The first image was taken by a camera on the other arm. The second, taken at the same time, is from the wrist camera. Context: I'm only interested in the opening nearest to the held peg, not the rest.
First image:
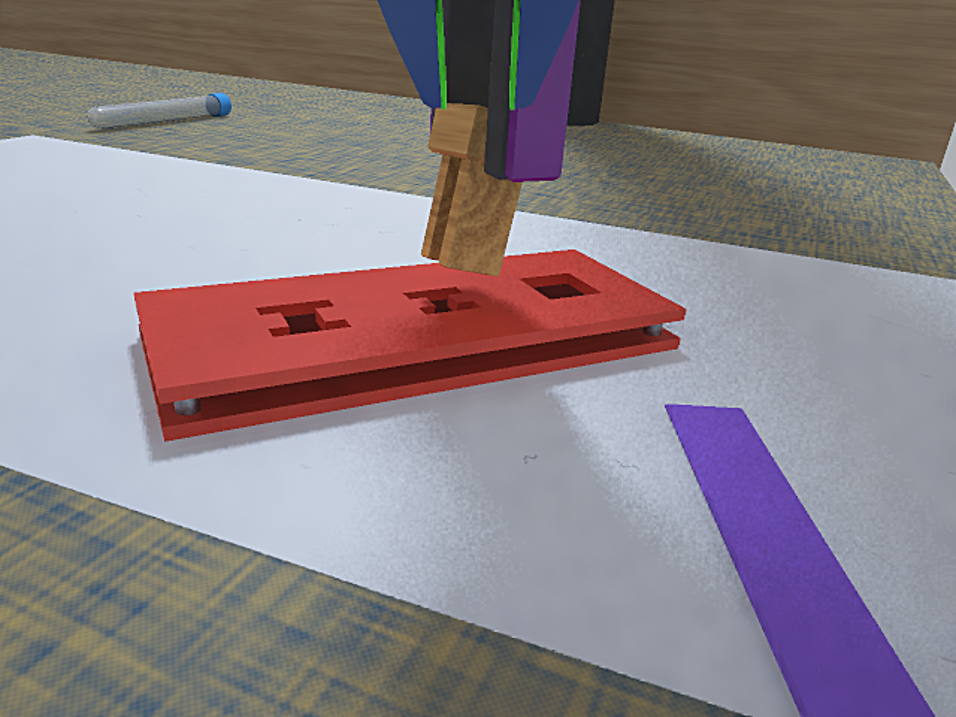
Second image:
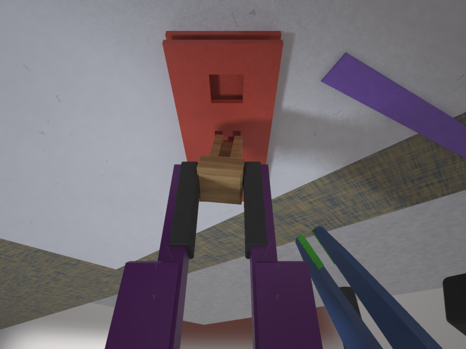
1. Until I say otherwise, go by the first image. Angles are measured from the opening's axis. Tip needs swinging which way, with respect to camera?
Away from the camera.
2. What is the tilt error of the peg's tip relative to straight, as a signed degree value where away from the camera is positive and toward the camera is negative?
-12°
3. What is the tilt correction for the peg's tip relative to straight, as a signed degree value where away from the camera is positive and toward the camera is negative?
+12°
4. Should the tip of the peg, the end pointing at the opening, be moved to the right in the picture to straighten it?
Yes
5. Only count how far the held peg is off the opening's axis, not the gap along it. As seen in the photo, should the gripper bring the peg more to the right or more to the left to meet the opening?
It should bring it more to the left.
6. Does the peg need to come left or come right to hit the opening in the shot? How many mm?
Left, 4.0 mm
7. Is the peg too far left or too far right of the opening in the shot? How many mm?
Right, 4.0 mm
